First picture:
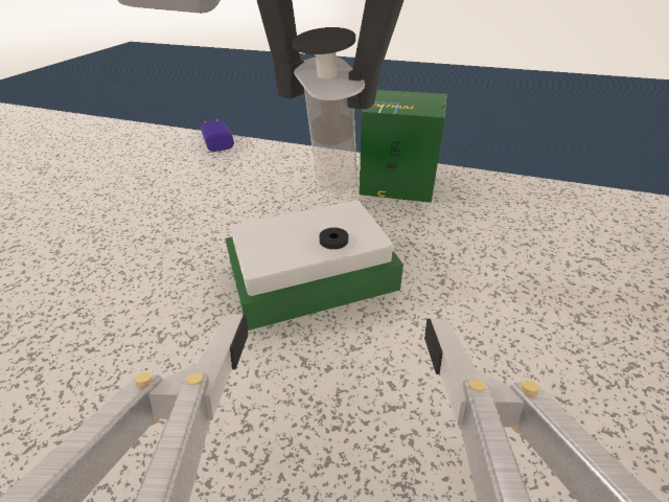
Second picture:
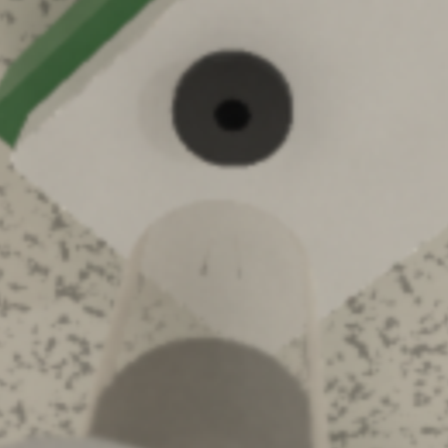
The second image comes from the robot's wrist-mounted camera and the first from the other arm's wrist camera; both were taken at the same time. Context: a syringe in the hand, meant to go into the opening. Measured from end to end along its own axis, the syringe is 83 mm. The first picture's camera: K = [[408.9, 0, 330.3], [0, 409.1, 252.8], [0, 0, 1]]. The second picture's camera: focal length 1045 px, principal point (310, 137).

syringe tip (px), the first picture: (338, 197)
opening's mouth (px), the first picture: (333, 235)
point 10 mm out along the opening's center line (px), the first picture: (333, 221)
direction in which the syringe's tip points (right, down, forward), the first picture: [0.09, 0.69, 0.72]
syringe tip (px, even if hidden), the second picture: (223, 243)
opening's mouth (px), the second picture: (232, 115)
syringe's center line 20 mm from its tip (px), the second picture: (216, 324)
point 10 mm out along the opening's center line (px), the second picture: (229, 150)
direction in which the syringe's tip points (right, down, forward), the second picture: [-0.04, -0.34, 0.94]
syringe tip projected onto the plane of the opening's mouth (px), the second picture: (230, 155)
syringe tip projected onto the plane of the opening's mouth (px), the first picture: (338, 230)
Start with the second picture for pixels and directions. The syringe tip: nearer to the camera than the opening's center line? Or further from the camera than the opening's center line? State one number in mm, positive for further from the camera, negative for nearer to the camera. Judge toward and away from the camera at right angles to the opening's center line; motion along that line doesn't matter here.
+6.5
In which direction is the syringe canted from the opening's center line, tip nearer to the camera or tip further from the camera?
further
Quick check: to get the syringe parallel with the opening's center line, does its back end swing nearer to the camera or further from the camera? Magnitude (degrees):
8.7 deg further
